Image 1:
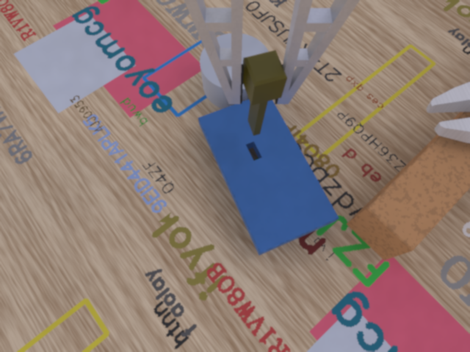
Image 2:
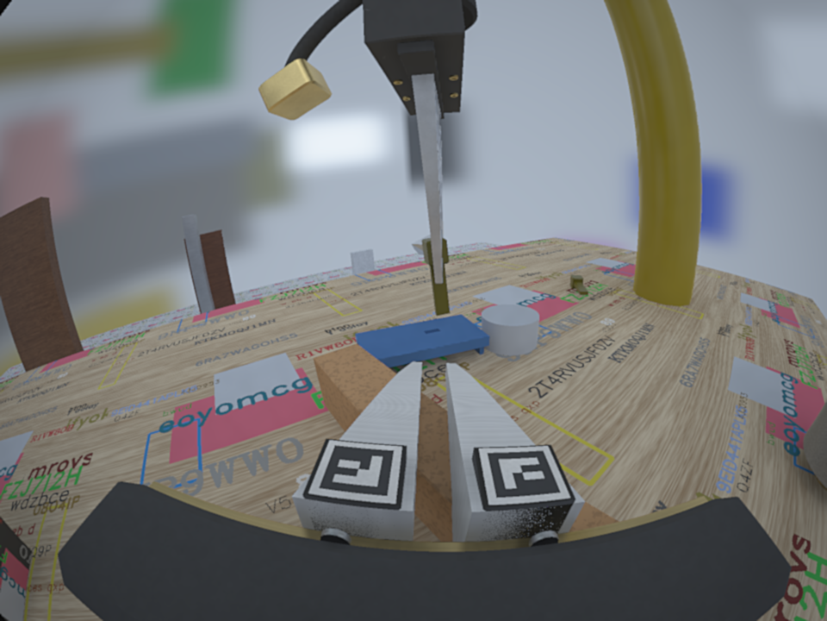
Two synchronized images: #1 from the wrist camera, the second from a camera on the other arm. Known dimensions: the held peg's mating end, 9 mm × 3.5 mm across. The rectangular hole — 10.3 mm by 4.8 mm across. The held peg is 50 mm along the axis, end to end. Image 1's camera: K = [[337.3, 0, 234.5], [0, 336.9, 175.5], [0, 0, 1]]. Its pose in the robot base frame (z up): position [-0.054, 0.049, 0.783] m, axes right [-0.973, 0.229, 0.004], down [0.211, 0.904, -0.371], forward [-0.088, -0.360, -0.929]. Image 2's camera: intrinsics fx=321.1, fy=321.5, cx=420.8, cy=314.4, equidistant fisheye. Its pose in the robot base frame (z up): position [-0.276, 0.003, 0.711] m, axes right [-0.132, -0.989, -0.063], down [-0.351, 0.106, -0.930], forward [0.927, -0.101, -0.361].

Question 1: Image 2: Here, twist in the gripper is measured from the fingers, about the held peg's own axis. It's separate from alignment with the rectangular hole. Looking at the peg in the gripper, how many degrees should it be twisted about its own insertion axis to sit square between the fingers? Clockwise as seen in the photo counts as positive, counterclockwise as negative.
17.7°

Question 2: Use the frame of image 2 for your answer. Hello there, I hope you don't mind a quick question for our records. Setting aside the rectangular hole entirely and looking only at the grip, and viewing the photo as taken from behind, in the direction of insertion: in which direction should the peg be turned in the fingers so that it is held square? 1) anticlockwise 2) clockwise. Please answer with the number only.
2

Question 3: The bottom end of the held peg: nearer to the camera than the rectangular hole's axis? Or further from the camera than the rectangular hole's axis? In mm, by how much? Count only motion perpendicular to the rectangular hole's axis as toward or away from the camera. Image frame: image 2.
0.0 mm

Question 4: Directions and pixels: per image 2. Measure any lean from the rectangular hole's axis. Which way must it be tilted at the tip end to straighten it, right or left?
left

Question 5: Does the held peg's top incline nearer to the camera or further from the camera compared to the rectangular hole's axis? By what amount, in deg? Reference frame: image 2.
nearer, 1.4°

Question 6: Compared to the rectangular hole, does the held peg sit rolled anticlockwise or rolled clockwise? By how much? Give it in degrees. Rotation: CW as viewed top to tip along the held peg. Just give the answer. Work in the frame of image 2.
clockwise, 5.9°

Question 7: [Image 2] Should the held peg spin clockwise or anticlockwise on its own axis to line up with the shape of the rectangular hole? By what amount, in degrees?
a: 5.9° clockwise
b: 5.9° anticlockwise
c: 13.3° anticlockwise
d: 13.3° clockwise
b

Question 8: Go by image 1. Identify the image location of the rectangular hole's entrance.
(253, 151)

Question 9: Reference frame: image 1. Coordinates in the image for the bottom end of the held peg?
(253, 127)

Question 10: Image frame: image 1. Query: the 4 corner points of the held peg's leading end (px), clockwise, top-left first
(247, 120), (254, 118), (260, 134), (253, 135)

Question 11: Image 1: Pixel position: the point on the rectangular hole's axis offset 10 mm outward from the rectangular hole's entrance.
(254, 142)

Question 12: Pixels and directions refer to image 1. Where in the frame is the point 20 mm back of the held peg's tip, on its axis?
(257, 107)

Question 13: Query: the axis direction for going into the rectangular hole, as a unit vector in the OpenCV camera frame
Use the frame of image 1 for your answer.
[0.00, 0.37, 0.93]

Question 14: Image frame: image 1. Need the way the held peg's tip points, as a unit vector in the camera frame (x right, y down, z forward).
[-0.03, 0.31, 0.95]

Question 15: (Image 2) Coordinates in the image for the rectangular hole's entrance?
(432, 331)

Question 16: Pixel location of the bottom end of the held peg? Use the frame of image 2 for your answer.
(442, 313)

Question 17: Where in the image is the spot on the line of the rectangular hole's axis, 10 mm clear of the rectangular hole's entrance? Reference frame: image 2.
(431, 317)

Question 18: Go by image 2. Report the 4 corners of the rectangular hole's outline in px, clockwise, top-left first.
(423, 331), (438, 328), (440, 331), (426, 333)

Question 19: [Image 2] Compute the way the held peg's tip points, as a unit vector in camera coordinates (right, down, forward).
[0.13, 0.92, 0.38]

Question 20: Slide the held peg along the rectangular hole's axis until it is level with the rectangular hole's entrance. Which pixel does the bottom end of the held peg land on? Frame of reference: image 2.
(443, 330)

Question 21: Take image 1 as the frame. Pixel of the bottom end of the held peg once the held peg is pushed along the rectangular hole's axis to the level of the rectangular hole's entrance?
(252, 138)

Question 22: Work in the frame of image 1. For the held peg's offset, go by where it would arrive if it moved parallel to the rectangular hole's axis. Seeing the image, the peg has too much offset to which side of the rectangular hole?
The left
